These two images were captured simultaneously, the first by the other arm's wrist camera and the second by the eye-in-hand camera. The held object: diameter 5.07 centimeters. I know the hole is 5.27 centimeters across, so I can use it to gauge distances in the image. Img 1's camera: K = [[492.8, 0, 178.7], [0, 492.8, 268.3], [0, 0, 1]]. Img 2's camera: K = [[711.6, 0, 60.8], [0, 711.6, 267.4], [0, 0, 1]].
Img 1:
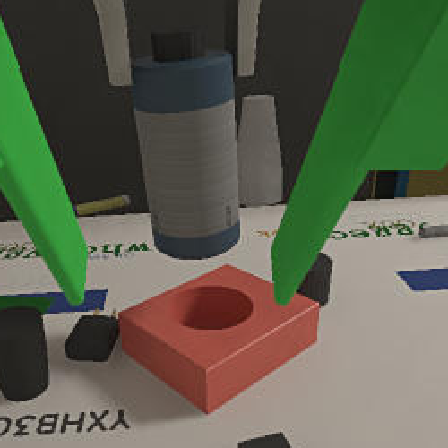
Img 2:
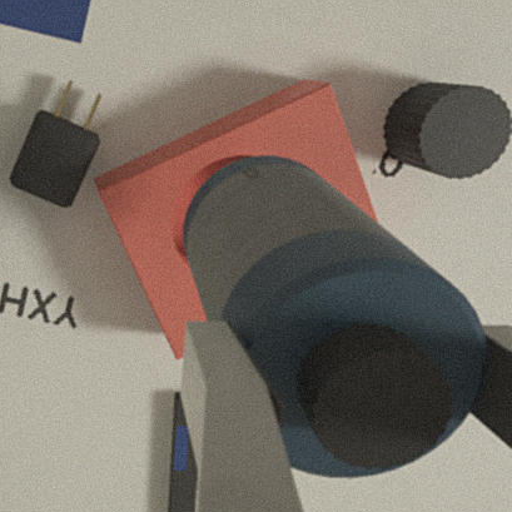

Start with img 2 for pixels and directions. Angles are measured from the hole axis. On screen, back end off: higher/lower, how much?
Lower, 3°
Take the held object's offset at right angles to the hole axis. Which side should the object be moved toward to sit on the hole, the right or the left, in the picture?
right
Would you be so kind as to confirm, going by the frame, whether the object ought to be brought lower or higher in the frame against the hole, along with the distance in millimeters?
Lower, 8 mm
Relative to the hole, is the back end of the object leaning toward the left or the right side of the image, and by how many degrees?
Toward the left side, 4 degrees
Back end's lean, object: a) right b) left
b
